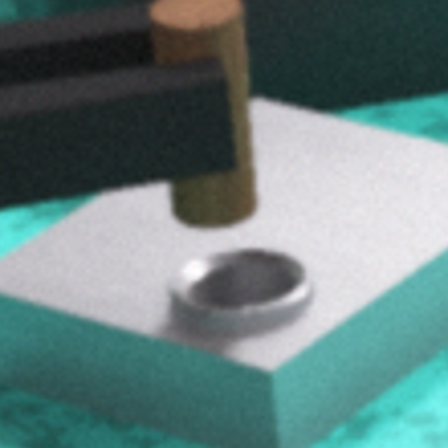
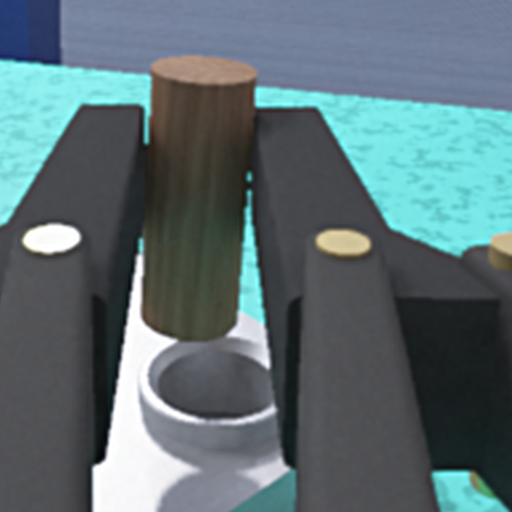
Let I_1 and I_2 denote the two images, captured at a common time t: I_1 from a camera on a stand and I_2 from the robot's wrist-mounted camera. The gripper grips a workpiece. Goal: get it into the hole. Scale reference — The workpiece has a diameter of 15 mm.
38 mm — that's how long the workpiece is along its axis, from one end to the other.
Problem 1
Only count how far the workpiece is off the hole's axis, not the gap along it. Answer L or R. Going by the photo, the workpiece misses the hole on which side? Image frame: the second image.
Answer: L
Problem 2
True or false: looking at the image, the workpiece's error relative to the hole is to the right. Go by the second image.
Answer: False
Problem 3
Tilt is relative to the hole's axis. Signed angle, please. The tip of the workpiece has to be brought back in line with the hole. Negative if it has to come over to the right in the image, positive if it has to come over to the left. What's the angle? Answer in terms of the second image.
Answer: -3°
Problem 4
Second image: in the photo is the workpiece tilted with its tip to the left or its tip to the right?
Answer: left
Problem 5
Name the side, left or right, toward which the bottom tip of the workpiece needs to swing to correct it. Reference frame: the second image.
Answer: right
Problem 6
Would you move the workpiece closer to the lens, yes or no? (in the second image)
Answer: No
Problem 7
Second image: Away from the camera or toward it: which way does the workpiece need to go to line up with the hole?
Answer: away
